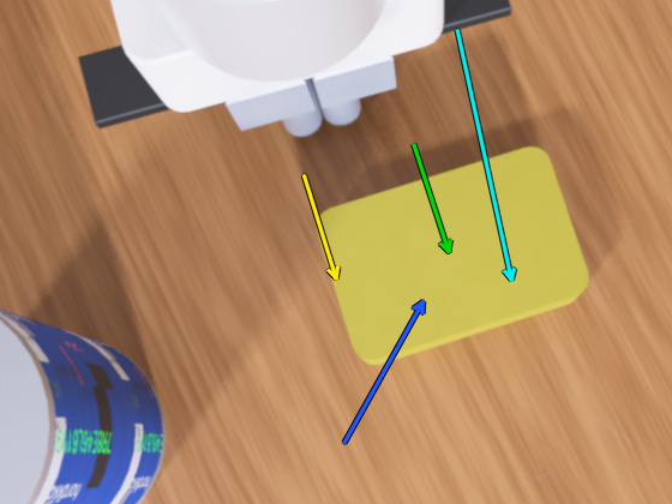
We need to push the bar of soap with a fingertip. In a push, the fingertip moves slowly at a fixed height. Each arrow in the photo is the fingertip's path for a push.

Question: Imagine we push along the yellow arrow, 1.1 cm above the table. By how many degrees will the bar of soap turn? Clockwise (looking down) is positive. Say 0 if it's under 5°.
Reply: -27
